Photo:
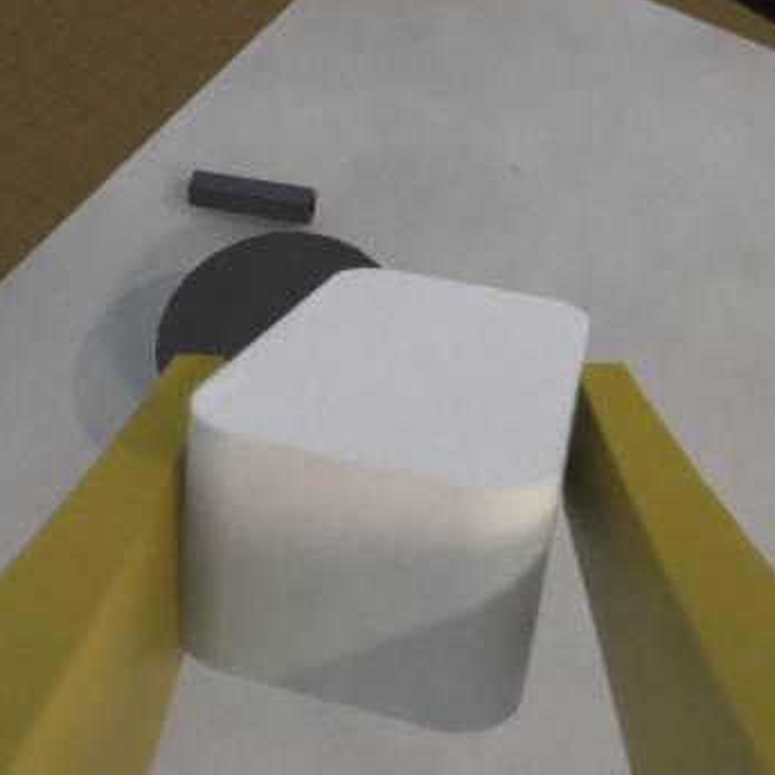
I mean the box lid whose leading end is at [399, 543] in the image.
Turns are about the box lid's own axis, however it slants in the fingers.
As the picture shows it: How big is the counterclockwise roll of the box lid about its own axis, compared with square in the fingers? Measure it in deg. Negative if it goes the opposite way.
-13.9
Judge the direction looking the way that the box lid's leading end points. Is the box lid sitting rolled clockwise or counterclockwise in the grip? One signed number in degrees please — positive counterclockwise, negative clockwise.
-13.9
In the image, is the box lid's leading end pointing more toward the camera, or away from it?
Away
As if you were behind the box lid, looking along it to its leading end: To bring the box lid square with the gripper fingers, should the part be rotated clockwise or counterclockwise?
Counterclockwise
